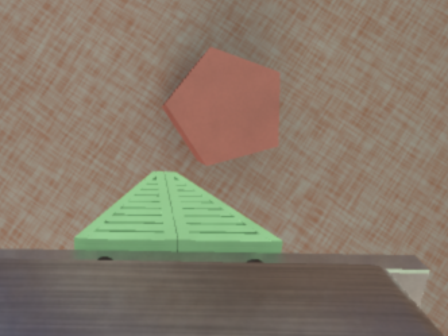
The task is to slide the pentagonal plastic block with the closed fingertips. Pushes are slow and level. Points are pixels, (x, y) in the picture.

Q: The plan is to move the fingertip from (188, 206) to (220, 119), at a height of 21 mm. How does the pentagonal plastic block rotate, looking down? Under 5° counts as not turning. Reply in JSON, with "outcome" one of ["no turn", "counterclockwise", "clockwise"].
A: {"outcome": "no turn"}
